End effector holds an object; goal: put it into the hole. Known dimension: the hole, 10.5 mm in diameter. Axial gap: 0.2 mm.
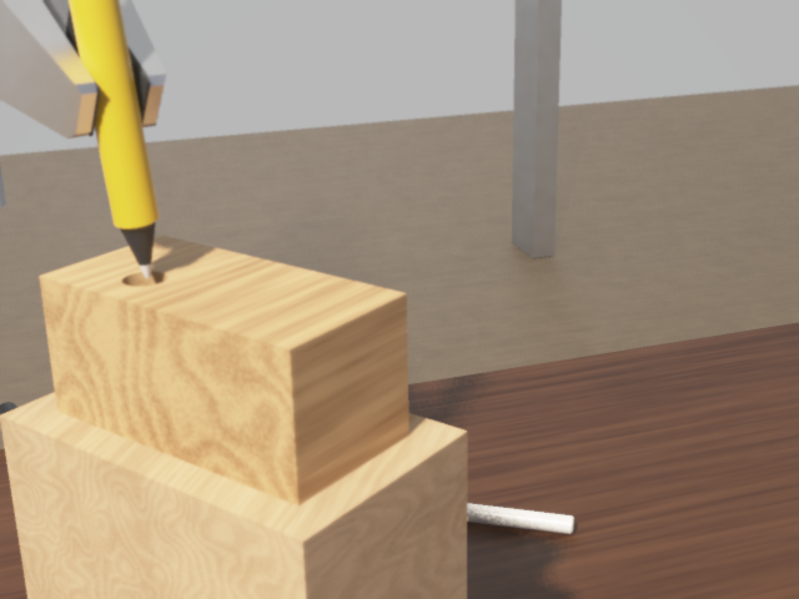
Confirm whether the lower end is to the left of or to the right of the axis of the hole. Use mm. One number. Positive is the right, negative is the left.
+0.7
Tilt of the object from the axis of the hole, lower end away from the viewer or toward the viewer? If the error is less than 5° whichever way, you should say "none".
none
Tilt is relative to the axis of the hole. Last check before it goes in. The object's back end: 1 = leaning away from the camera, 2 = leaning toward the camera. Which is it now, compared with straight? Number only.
2
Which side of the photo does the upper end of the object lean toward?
The left.
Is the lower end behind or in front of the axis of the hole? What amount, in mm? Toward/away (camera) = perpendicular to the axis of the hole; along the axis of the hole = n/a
Behind, 0.1 mm
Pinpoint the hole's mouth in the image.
(144, 278)
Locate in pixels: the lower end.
(147, 277)
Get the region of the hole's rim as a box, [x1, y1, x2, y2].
[121, 271, 168, 286]
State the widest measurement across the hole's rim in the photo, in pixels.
47 px
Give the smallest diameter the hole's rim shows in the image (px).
15 px
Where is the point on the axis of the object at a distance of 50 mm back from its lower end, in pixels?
(105, 59)
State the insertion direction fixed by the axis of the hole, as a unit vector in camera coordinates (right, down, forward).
[0.02, 0.94, 0.35]
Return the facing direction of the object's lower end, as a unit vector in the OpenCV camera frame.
[0.09, 0.91, 0.40]
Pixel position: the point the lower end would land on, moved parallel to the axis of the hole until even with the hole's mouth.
(147, 278)
